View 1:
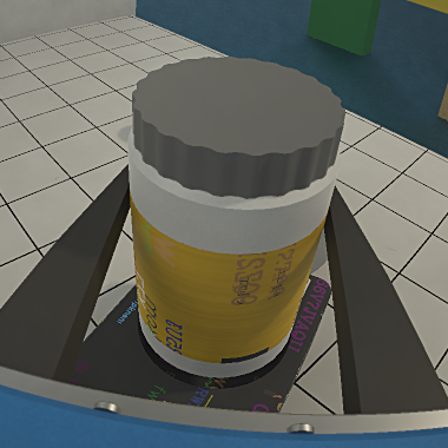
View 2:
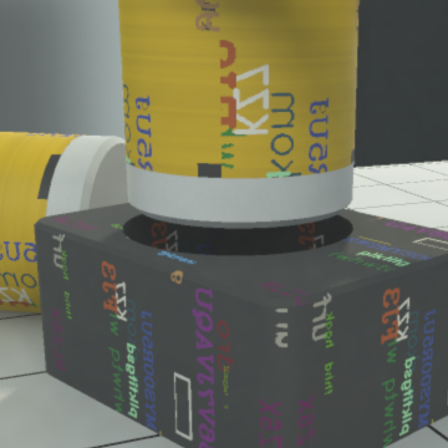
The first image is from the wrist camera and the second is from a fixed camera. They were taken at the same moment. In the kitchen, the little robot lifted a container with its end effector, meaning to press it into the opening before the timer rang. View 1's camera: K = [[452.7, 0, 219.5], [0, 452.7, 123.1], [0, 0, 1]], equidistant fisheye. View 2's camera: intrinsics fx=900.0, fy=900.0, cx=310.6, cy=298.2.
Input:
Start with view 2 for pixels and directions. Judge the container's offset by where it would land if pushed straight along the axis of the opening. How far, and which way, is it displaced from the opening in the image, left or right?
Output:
0.7 mm right
